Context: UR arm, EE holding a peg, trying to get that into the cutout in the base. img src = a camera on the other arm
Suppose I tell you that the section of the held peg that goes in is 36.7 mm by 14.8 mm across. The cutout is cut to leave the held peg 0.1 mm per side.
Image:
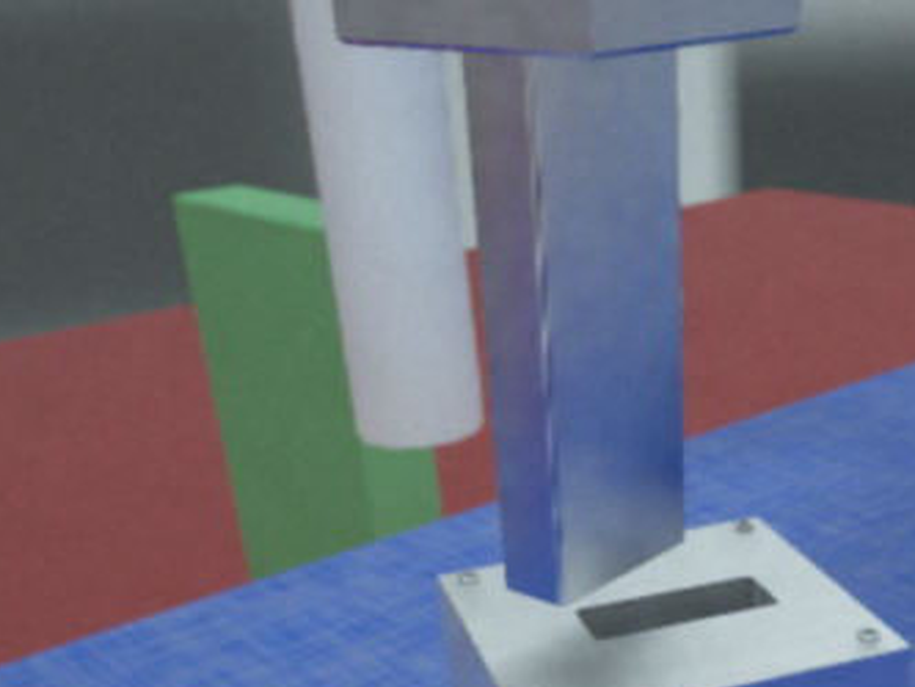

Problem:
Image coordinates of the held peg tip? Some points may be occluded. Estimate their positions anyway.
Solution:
[598, 563]

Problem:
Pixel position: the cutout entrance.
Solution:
[676, 606]

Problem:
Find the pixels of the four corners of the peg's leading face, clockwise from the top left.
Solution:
[501, 587], [629, 522], [688, 539], [563, 608]

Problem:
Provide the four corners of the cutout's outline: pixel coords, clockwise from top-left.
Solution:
[572, 609], [751, 574], [781, 603], [595, 641]

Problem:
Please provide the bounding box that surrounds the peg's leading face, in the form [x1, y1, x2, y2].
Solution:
[501, 522, 688, 608]

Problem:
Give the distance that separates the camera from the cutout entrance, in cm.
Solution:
26.5 cm

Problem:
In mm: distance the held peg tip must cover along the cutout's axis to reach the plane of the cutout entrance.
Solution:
9.6 mm

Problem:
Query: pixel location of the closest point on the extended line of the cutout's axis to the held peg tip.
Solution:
[674, 560]

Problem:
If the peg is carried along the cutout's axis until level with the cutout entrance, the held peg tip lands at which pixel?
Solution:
[602, 609]

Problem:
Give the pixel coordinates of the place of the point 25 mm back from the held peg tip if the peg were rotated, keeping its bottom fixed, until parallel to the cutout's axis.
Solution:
[588, 434]

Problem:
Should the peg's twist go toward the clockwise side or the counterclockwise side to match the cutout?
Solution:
clockwise

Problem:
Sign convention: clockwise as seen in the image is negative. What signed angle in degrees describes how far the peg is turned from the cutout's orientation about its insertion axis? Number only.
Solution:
33

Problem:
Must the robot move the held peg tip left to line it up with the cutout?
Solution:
No

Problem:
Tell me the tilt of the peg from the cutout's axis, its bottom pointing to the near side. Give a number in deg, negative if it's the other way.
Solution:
-1

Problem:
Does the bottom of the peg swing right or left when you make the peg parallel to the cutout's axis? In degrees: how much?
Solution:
2° right

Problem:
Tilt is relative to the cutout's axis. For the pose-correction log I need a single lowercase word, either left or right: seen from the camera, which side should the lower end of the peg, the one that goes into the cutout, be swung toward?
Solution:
right
